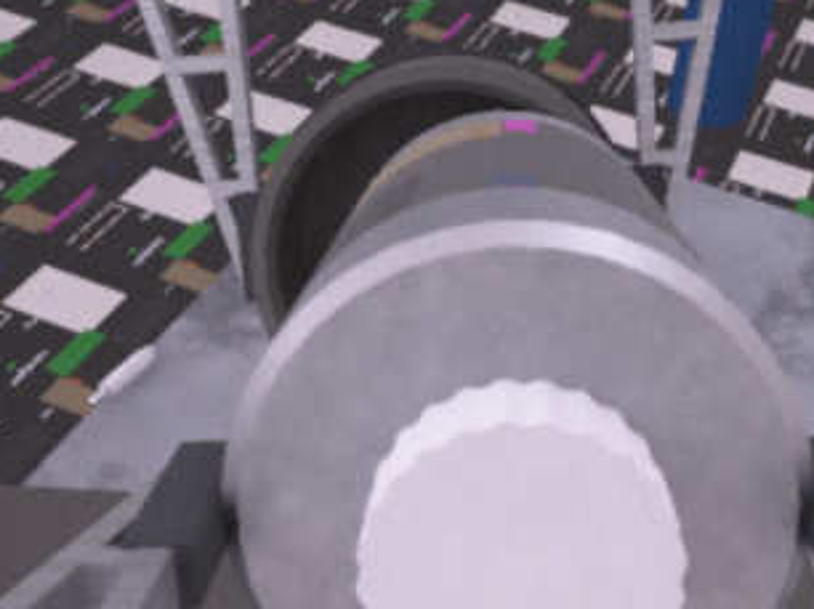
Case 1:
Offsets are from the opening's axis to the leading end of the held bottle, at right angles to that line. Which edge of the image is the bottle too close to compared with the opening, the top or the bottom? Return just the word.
top
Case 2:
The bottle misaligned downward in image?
No
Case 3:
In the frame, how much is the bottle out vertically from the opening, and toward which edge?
1.7 mm, toward the top edge
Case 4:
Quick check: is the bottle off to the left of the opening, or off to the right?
It's off to the right.
